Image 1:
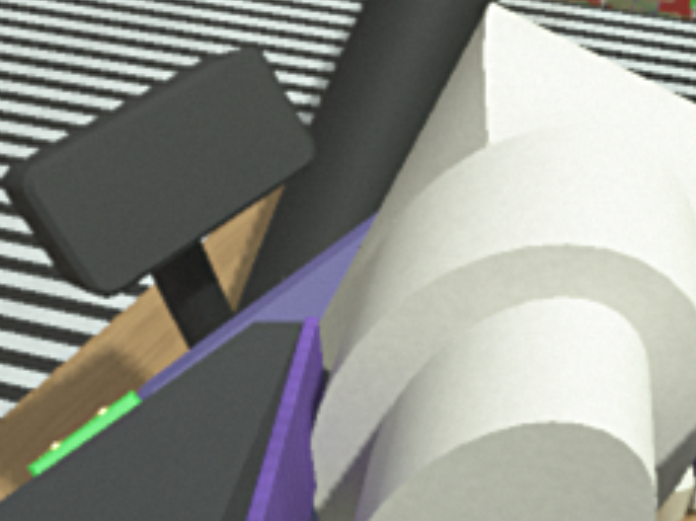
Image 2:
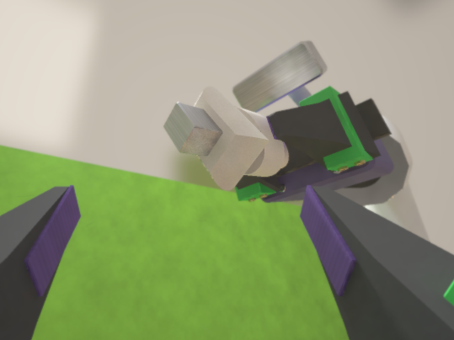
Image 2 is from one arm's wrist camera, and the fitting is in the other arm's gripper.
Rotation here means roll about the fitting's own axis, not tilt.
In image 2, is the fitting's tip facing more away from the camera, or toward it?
Toward
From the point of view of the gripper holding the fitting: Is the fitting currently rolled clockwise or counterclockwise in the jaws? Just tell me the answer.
Clockwise
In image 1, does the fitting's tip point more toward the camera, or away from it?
Away
